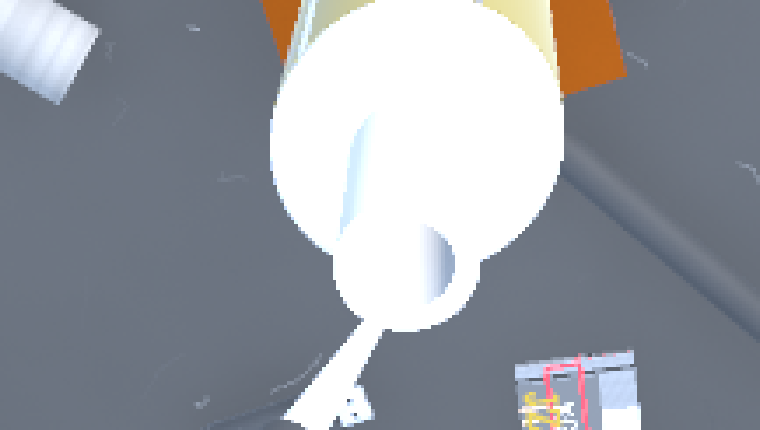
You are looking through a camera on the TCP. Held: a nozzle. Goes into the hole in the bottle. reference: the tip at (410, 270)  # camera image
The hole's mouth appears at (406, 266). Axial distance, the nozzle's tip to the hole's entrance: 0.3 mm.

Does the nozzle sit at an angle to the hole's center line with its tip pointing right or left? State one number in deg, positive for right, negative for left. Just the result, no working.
19

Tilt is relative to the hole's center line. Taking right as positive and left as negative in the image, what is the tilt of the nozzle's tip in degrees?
19°

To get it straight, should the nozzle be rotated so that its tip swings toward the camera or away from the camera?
Away from the camera

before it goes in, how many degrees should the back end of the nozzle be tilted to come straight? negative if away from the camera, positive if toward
+10°

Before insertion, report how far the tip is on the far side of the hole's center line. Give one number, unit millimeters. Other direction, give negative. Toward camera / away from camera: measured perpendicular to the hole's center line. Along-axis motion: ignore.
0.4

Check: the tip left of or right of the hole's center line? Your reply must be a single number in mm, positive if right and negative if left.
0.6

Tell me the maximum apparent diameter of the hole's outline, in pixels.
99 px

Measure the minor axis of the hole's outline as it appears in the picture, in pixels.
88 px

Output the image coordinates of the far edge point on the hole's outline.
(403, 309)

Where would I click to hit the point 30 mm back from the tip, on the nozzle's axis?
(310, 417)

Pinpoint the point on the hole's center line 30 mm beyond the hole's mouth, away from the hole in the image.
(398, 383)

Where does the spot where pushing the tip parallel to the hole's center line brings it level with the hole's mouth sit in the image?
(410, 269)

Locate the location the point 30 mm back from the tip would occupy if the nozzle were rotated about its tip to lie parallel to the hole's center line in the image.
(403, 388)

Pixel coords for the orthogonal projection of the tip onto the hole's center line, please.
(406, 267)

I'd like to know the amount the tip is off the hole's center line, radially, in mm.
0.7 mm
